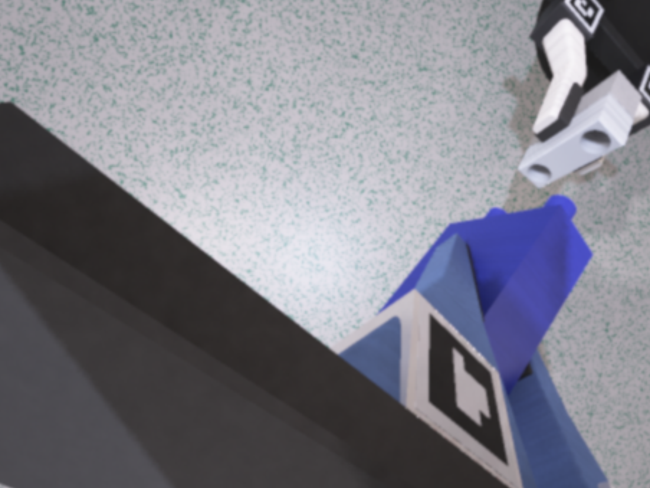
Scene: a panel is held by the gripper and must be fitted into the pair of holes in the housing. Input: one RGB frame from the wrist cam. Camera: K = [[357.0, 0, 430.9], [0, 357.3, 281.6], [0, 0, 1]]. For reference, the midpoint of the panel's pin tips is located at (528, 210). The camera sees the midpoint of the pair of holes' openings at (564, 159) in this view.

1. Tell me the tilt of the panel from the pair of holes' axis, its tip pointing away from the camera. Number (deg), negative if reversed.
+1
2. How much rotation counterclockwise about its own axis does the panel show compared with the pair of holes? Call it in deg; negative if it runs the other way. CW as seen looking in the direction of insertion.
-10
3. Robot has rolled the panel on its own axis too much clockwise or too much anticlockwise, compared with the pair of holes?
clockwise
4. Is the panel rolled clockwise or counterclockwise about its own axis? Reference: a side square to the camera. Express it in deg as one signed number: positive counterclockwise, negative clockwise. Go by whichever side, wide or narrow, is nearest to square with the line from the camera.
-32
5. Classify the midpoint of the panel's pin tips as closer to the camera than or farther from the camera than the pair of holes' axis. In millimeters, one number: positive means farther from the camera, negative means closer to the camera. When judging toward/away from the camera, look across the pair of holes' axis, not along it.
-6
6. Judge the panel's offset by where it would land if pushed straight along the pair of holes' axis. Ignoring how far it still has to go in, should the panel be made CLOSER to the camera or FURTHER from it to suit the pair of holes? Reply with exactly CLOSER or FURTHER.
FURTHER
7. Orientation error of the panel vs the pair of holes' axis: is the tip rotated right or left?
Right
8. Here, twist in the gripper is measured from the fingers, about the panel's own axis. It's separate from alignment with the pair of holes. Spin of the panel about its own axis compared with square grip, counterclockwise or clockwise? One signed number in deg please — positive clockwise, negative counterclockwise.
0
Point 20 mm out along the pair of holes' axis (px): (545, 202)
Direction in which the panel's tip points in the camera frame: [0.58, -0.75, 0.31]
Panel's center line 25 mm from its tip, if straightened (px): (498, 278)
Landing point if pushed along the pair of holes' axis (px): (559, 142)
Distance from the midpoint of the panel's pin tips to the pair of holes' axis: 7 mm
